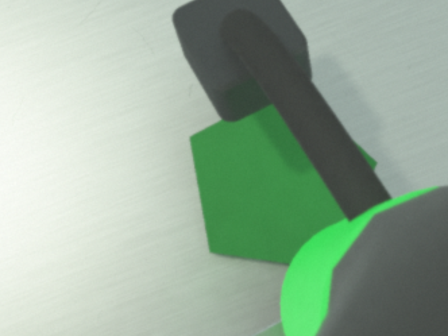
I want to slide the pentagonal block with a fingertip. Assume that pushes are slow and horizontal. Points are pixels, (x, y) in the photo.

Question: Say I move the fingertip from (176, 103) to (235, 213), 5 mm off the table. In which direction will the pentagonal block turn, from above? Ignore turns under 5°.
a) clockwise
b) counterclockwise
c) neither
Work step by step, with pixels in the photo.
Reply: In the photo, it goes mostly down.
The center of mass is at (278, 181).
The push's line passes left of the center of mass.
Pushing down, left of the center of mass, turns it counterclockwise.
Answer: b
